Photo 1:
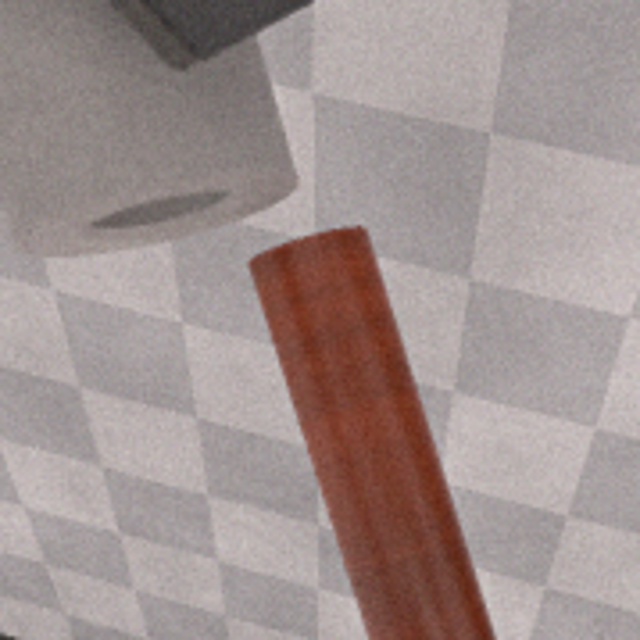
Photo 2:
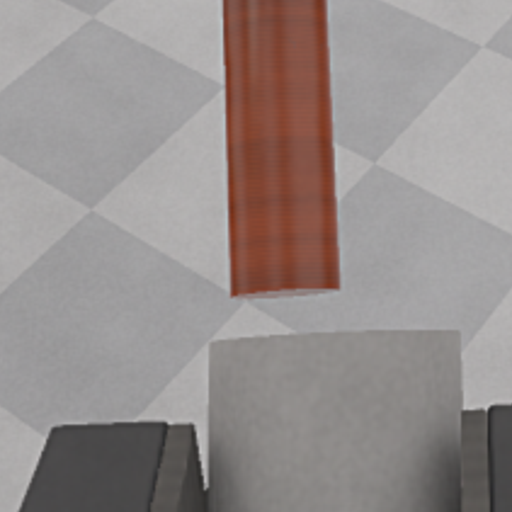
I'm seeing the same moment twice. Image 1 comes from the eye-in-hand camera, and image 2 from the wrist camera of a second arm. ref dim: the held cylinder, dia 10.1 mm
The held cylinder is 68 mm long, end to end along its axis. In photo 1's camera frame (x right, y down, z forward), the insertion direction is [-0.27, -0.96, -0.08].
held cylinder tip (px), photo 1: x=307, y=246
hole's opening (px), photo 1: x=163, y=216
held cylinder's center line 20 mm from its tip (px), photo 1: x=382, y=481
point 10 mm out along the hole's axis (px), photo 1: x=202, y=345
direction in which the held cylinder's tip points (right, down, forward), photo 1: [-0.30, -0.95, -0.05]
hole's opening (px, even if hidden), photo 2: x=335, y=337
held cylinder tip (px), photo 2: x=285, y=293
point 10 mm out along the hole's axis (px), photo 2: x=334, y=216
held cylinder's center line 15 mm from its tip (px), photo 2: x=279, y=129
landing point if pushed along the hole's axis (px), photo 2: x=285, y=344
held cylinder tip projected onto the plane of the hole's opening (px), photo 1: x=292, y=194
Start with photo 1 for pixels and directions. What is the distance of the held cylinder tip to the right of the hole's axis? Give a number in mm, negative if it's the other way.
10.0
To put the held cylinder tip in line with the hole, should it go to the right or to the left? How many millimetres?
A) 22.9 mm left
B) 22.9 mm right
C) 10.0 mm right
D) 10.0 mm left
D
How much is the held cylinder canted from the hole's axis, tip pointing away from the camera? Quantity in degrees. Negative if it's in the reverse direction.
2
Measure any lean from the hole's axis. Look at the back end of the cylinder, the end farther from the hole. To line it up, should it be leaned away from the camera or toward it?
Away
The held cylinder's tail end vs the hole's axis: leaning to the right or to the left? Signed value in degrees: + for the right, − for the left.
1
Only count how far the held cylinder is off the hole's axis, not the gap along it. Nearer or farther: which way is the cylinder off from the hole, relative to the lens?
Farther
